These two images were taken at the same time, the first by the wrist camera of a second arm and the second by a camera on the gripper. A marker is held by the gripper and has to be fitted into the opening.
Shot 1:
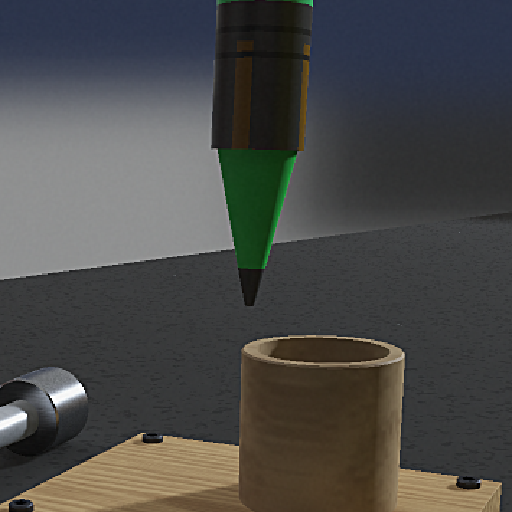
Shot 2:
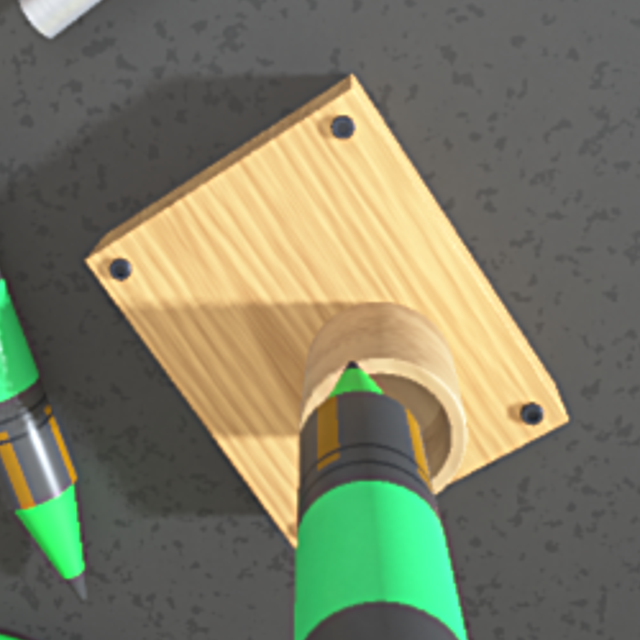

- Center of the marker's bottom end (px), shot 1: [249, 305]
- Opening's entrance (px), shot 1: [322, 349]
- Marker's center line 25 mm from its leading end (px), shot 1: [255, 178]
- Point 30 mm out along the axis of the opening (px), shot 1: [328, 190]
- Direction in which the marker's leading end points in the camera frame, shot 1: [-0.03, 0.98, 0.20]
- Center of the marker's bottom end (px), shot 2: [352, 365]
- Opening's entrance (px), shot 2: [381, 436]
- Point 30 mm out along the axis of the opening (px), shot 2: [385, 525]
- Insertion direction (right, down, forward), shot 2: [0.12, -0.28, 0.95]
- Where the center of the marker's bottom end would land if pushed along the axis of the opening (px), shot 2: [352, 350]
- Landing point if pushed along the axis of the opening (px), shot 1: [248, 338]
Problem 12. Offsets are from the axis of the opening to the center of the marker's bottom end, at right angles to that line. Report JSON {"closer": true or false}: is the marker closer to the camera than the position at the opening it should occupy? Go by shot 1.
{"closer": false}
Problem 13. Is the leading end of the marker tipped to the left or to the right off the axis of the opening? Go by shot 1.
Left
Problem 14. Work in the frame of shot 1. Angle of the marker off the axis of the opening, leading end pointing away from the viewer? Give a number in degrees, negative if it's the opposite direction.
-2
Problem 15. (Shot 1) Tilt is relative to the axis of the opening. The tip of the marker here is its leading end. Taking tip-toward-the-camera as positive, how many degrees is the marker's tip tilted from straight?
2 degrees
